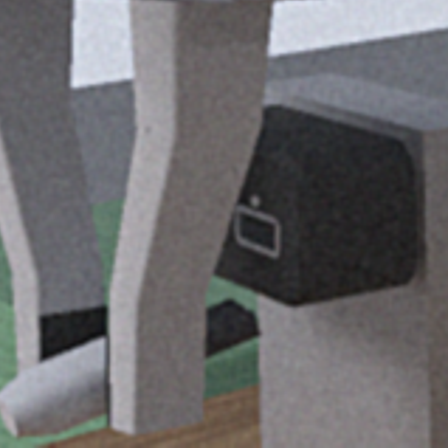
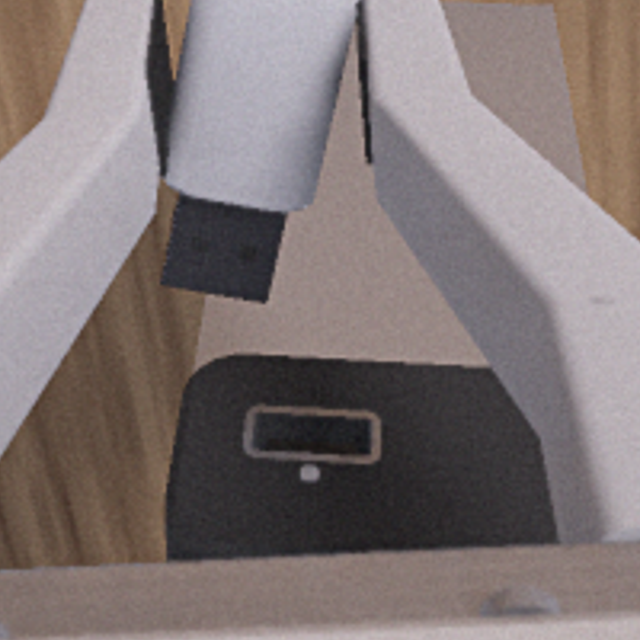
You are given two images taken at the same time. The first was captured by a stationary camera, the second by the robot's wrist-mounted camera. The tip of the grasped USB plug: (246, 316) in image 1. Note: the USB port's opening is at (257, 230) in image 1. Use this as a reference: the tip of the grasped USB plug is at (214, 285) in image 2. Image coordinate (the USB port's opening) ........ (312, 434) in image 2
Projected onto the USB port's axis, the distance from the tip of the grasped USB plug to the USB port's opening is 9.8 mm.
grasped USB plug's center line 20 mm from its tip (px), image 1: (142, 359)
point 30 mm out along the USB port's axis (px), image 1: (111, 257)
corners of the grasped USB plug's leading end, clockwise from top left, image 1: (231, 296), (255, 311), (262, 335), (238, 320)
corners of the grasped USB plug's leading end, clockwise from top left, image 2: (161, 266), (266, 285), (267, 305), (159, 286)
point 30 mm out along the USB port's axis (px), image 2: (316, 213)
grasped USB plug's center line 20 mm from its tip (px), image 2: (249, 120)
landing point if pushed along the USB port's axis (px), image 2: (215, 351)
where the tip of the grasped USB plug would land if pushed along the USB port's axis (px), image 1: (293, 306)
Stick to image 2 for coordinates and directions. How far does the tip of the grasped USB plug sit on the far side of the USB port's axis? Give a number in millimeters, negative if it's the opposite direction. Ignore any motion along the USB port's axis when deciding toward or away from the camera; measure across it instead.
12
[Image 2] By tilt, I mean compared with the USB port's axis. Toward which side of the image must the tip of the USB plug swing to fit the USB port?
Right
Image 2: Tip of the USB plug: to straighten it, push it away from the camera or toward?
Away
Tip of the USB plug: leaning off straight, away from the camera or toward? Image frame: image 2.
Toward
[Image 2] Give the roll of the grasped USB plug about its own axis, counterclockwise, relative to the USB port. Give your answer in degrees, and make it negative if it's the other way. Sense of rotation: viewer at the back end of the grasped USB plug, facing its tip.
4
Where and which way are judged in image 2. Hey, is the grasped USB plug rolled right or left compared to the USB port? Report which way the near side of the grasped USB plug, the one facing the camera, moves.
right
